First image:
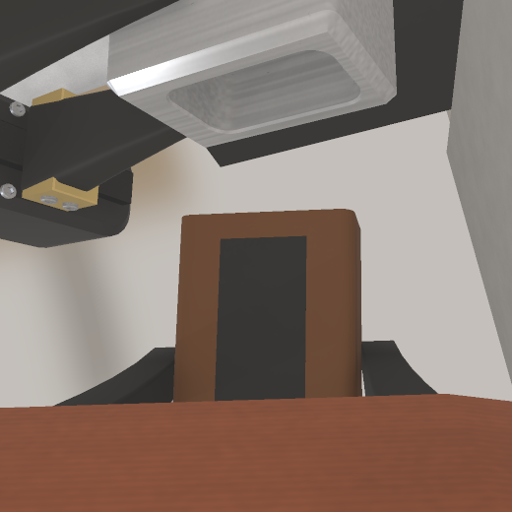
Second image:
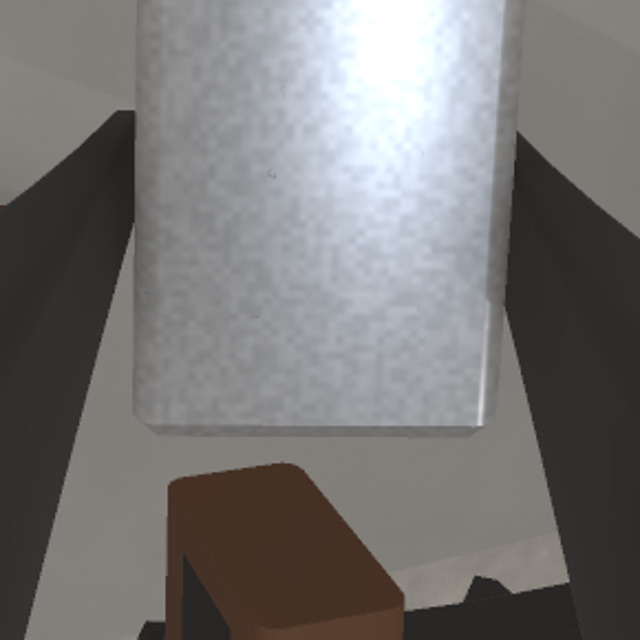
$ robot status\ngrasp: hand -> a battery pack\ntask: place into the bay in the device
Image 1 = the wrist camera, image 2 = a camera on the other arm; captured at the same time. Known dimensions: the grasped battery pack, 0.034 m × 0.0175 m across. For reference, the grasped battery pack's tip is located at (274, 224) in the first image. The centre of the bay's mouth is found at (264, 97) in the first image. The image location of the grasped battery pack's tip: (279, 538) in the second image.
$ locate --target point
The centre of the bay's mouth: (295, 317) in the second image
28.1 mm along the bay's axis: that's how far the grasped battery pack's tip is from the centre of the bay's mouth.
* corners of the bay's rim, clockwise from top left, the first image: (159, 95), (322, 46), (367, 99), (221, 135)
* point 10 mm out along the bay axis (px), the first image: (264, 141)
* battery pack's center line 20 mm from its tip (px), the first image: (272, 322)
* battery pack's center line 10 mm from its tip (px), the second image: (276, 616)
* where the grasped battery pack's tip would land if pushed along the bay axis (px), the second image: (287, 310)
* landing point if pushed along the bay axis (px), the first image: (274, 96)
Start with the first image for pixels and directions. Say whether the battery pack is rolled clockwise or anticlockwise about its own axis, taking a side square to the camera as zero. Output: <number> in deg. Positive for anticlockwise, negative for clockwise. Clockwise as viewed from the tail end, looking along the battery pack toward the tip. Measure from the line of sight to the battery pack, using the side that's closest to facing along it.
13.8
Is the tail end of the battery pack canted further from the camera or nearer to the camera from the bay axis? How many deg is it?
0.8 degrees further
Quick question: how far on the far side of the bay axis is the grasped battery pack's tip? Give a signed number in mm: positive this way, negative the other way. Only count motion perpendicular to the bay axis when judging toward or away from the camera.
-0.5
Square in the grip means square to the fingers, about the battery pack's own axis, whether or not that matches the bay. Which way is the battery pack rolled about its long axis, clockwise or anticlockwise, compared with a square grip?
anticlockwise
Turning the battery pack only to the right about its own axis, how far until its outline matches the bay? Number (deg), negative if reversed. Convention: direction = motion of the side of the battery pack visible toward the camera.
-17.8
